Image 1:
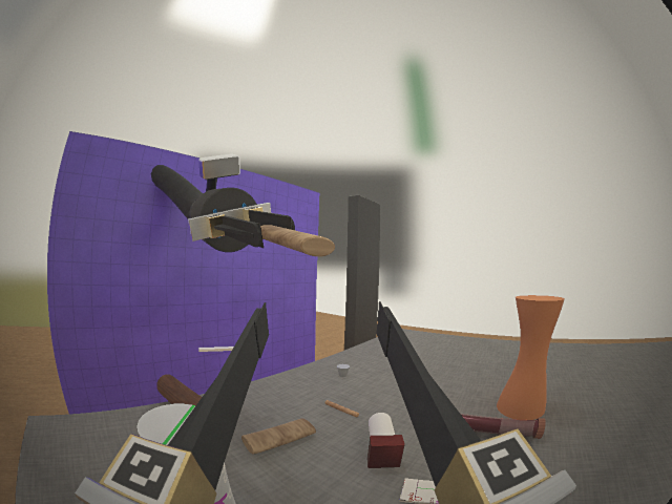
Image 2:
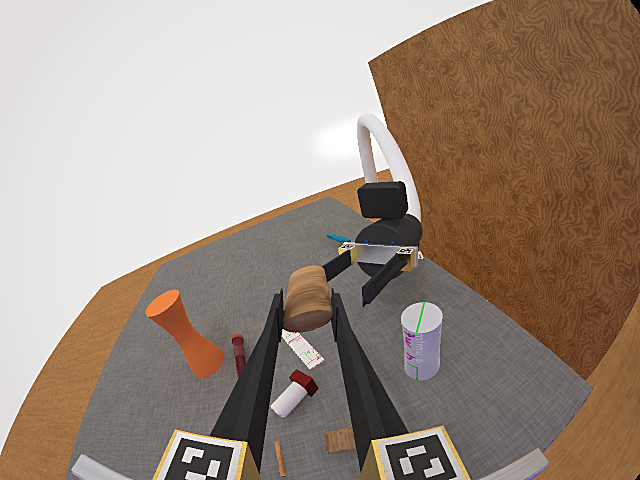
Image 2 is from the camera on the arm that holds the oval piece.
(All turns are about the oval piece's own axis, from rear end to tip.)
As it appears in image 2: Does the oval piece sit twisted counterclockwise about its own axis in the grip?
yes

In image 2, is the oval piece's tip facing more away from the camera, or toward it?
away

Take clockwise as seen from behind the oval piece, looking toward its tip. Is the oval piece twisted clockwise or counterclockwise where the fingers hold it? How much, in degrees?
18° counterclockwise

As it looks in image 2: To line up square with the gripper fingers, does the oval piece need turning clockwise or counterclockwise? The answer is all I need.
clockwise
